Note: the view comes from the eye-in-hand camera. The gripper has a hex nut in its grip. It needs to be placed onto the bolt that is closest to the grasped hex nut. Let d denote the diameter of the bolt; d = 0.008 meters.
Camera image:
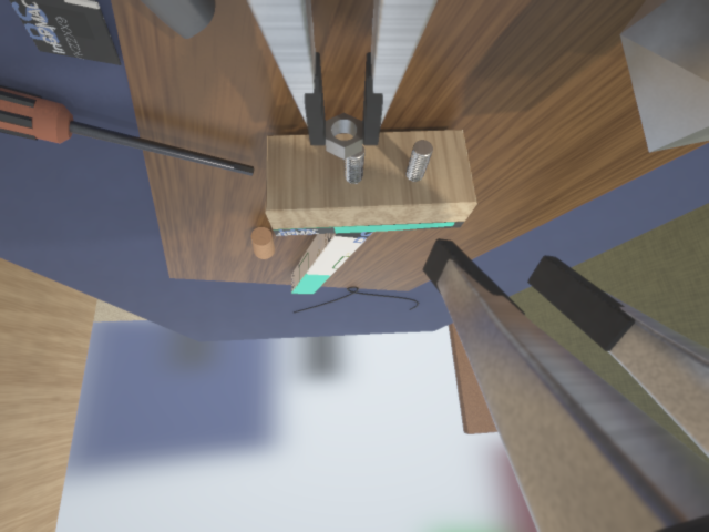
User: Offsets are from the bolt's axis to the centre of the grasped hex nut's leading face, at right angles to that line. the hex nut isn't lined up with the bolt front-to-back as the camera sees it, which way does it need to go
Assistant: back, away from the camera
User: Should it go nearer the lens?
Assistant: No
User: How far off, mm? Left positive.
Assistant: 4.1 mm
